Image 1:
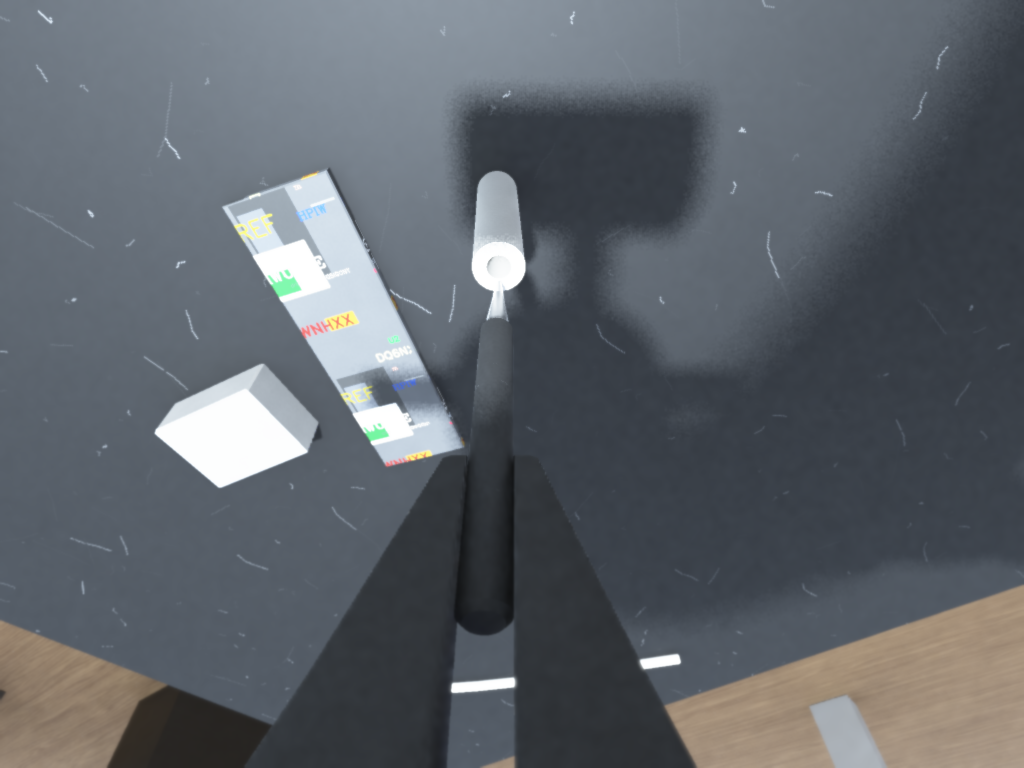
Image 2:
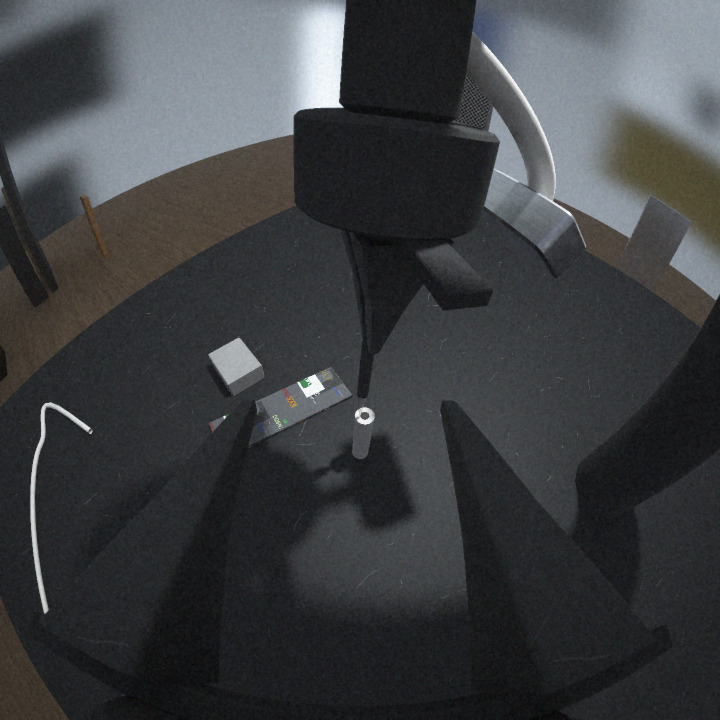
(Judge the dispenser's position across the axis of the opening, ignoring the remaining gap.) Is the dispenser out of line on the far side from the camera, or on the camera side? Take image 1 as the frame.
On the far side from the camera, 4 mm.
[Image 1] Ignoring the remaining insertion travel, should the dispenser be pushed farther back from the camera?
No.
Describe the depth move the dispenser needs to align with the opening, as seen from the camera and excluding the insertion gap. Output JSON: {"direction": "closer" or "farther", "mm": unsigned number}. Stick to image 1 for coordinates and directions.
{"direction": "closer", "mm": 4}
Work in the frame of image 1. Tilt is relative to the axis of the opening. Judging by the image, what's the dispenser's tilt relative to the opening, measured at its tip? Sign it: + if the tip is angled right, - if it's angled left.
1.6°
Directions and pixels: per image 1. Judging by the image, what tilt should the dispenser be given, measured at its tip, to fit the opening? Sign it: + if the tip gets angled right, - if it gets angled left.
-1.6°
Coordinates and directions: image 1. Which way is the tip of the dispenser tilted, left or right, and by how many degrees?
Right, 1.6 degrees
